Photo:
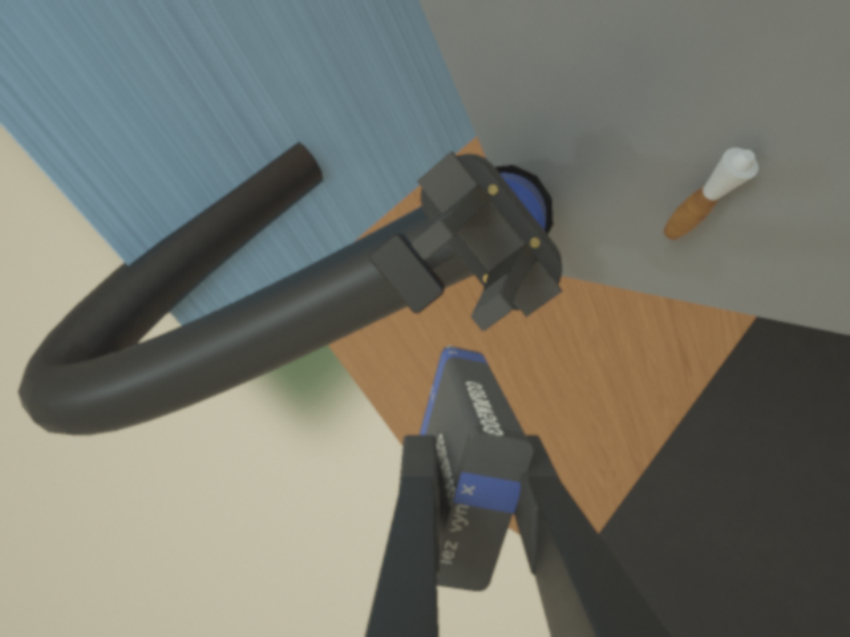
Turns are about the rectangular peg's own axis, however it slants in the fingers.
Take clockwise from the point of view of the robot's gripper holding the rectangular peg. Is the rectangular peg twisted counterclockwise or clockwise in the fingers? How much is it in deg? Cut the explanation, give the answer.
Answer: 14° clockwise
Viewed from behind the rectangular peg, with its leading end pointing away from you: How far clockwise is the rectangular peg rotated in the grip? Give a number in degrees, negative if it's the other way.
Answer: +14
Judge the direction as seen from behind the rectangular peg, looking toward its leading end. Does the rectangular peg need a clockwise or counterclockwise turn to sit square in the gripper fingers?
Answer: counterclockwise
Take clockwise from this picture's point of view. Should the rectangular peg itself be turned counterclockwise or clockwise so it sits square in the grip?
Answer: counterclockwise
